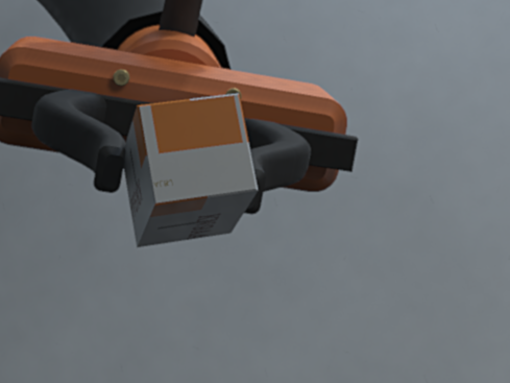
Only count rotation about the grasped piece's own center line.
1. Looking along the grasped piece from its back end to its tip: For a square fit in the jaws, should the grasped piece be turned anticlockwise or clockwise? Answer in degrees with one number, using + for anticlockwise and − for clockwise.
18
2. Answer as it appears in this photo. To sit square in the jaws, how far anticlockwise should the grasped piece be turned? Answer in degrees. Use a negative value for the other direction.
-18
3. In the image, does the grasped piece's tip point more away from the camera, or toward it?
Toward
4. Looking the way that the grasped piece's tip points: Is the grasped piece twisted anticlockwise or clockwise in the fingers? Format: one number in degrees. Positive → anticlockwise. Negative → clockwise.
-18
